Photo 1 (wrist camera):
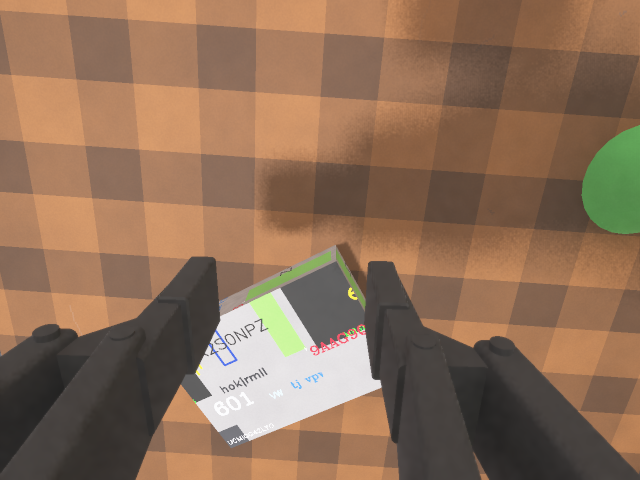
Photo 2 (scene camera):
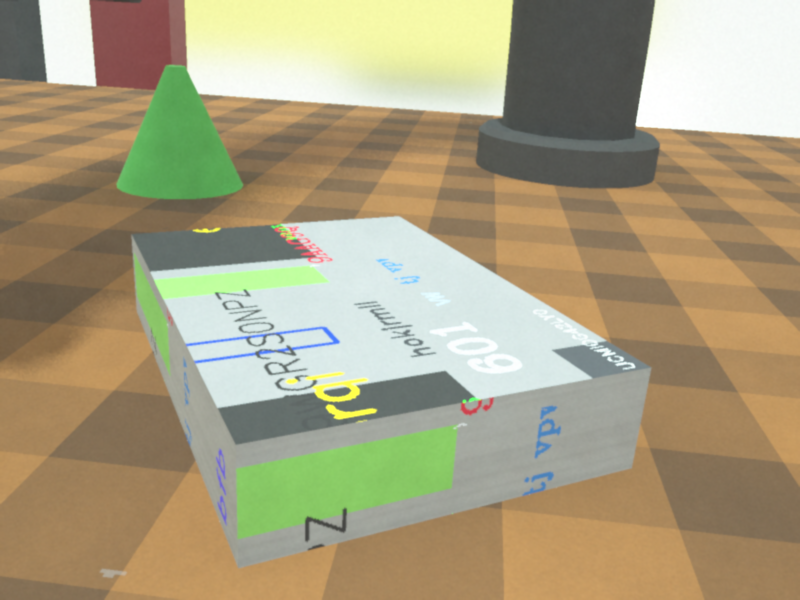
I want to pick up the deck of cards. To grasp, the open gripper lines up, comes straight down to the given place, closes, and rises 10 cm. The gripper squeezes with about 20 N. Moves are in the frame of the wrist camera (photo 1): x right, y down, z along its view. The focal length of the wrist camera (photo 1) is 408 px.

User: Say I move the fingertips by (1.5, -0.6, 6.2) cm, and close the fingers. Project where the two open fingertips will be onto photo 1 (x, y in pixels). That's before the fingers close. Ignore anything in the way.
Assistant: (284, 261) and (383, 264)

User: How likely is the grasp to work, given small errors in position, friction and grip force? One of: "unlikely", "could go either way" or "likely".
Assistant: unlikely

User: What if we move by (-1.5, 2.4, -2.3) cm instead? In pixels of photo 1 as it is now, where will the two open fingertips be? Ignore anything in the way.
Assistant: (136, 395) and (315, 401)

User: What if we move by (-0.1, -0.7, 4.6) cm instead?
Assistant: (243, 260) and (350, 263)
